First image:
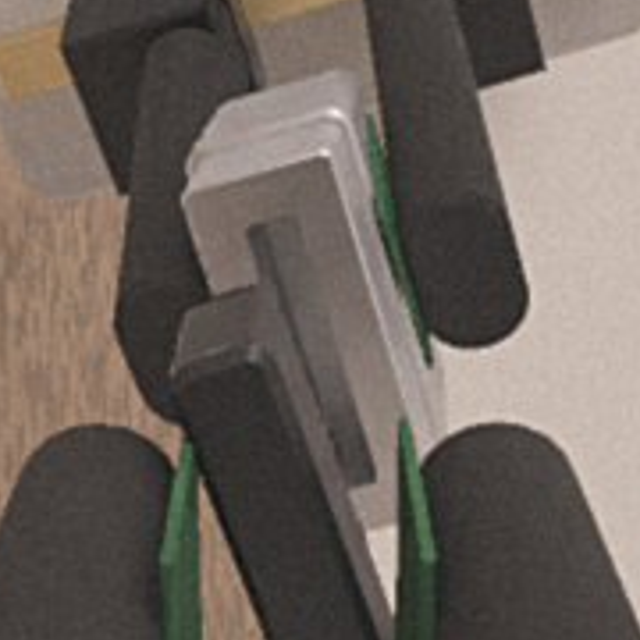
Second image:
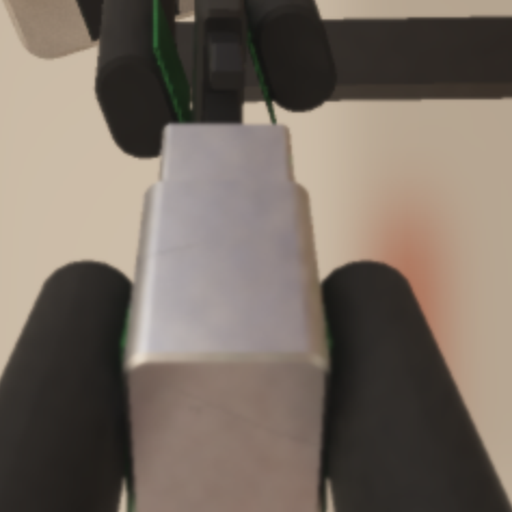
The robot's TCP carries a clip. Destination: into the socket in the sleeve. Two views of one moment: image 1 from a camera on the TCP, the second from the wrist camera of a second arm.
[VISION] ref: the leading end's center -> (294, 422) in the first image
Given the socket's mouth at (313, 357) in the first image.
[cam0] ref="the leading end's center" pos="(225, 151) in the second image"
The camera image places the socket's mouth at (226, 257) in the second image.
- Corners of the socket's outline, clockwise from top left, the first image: (243, 227), (296, 212), (380, 481), (329, 495)
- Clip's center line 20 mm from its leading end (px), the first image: (294, 498)
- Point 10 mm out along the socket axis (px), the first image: (308, 384)
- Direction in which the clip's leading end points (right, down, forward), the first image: [-0.02, -0.32, 0.95]
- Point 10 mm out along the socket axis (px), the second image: (226, 221)
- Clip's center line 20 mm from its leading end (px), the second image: (219, 100)
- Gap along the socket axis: 28.5 mm
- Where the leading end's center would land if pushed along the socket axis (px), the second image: (224, 245)
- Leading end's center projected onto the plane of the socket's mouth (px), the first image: (309, 339)
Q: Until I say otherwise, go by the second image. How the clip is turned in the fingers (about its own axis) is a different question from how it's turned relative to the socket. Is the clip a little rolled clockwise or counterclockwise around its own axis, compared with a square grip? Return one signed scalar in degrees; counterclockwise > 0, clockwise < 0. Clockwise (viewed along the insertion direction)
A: 19
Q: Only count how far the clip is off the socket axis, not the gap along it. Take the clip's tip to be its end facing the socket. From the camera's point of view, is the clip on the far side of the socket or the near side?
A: The near side
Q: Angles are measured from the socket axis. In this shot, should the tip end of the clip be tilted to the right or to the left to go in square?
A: It should be tilted to the left.
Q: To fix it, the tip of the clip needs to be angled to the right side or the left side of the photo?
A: It needs to be angled to the left side.
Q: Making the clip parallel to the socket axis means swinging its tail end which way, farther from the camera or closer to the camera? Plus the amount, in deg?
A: 1 deg closer
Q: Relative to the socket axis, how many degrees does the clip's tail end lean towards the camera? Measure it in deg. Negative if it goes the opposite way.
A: -1
